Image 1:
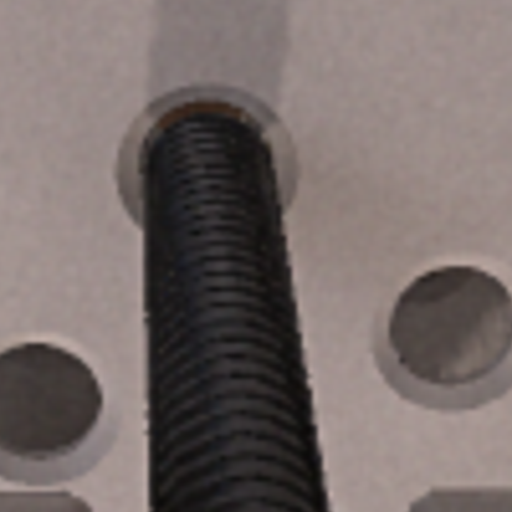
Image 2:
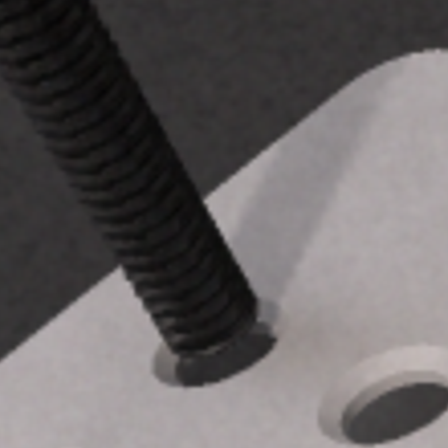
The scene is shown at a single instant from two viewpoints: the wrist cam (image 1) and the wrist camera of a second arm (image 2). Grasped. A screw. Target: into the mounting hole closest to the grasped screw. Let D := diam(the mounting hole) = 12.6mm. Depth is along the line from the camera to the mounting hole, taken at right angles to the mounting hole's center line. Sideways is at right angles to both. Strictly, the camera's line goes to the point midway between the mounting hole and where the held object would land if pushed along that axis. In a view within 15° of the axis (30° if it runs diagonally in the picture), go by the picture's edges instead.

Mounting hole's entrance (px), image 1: [207, 171]
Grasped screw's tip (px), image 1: [207, 168]
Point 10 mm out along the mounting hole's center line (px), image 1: [212, 208]
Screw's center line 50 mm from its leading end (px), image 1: [238, 506]
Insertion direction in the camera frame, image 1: [-0.01, -0.44, 0.90]
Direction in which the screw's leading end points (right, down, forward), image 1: [-0.01, -0.56, 0.83]
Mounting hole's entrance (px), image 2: [219, 342]
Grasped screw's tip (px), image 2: [214, 324]
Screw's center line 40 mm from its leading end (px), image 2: [48, 41]
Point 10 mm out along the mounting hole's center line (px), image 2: [184, 271]
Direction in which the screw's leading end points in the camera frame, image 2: [0.31, 0.65, 0.70]
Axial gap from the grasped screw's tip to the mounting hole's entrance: 2 mm
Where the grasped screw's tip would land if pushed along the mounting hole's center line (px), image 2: [220, 337]
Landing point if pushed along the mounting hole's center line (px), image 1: [206, 162]
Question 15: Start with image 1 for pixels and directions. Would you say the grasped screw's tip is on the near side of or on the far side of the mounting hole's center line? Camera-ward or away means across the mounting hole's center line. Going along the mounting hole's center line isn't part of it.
Near side
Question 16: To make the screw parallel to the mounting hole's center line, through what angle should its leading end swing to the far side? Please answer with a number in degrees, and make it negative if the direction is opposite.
8
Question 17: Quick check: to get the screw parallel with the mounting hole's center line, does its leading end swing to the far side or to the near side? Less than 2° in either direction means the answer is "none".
Far side
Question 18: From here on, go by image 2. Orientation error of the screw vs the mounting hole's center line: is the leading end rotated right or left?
Right
